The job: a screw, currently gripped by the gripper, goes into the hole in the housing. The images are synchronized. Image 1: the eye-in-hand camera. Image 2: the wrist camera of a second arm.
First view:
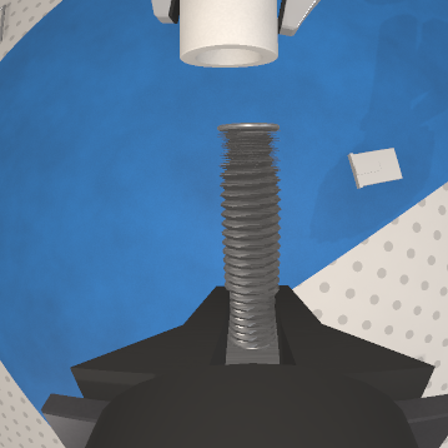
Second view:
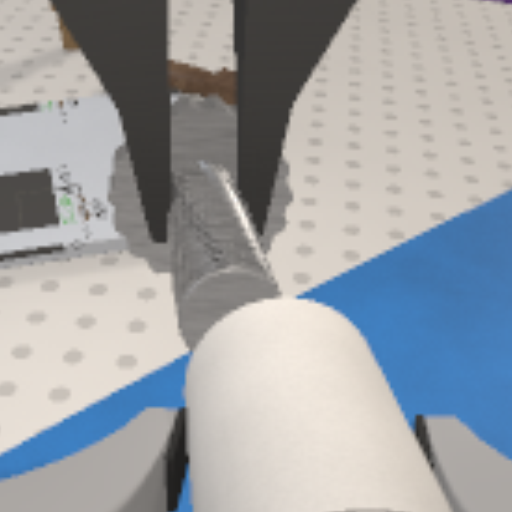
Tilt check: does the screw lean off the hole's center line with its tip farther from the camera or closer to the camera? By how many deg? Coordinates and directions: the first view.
farther, 2 degrees
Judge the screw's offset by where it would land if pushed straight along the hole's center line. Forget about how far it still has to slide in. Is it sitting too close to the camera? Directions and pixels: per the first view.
Yes
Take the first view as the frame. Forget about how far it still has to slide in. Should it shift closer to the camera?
No
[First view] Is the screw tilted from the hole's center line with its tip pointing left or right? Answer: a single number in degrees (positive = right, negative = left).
-1
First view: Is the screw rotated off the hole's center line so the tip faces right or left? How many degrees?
left, 1 degree
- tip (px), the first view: (248, 124)
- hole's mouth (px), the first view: (229, 57)
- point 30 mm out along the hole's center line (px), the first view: (230, 146)
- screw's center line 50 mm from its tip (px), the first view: (251, 272)
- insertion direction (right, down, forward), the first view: [-0.01, -0.86, -0.51]
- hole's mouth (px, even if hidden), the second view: (280, 387)
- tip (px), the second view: (232, 319)
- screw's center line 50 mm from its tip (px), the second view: (209, 230)
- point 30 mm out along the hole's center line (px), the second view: (260, 314)
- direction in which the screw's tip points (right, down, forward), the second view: [0.14, 0.52, -0.84]
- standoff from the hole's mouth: 23.1 mm
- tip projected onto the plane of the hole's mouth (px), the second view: (243, 376)
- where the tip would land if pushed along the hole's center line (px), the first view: (247, 55)
